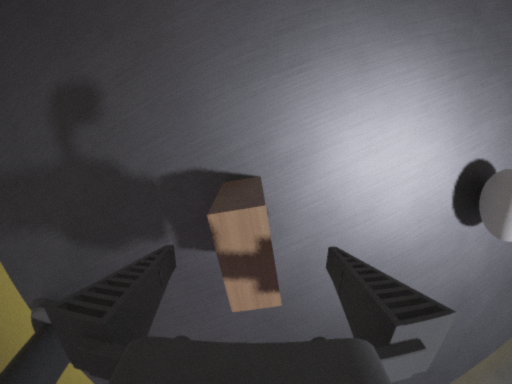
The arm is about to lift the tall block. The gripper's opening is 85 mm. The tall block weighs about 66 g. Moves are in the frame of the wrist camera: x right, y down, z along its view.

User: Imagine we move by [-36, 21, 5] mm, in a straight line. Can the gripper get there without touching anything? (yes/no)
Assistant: no

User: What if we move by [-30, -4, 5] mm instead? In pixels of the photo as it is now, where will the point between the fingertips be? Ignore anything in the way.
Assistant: [198, 248]

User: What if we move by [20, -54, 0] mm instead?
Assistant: [288, 159]

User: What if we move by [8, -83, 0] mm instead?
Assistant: [265, 107]
